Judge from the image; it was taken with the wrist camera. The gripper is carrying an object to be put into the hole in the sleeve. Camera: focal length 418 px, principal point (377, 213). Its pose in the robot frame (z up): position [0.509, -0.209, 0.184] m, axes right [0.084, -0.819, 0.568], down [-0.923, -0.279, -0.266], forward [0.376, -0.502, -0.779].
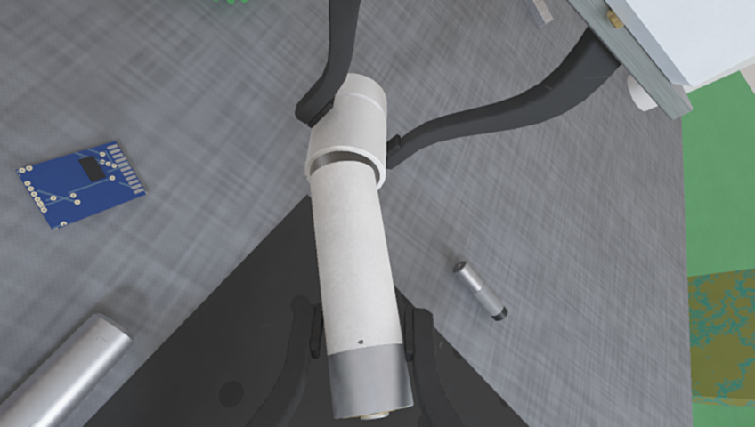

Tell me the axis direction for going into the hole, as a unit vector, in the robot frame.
[0.97, -0.09, -0.22]
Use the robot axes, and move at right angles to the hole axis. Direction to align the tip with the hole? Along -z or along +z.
-z
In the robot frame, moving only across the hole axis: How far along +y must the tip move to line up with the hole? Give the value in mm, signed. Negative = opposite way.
-2
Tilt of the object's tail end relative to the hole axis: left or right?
Right
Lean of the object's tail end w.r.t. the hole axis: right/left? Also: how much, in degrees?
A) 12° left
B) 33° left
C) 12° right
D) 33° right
C
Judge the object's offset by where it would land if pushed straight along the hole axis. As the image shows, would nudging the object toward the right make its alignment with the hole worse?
No
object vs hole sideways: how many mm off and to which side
1 mm, left
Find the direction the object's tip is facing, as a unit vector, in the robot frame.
[0.97, 0.18, -0.15]
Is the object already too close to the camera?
Yes
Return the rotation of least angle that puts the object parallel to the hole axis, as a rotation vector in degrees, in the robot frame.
[-3, 4, -15]
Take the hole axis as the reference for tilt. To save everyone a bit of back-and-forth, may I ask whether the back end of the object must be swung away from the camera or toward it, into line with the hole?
Toward
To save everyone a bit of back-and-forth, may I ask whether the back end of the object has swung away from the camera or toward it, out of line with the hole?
Away
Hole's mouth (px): (345, 175)
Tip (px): (342, 177)
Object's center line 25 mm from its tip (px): (352, 249)
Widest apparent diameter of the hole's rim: 71 px
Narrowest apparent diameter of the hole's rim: 46 px
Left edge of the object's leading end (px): (309, 179)
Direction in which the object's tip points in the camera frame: [-0.15, -0.91, 0.39]
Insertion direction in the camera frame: [0.03, -0.81, 0.58]
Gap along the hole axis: 3 mm
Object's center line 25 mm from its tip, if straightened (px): (335, 242)
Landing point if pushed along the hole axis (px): (342, 169)
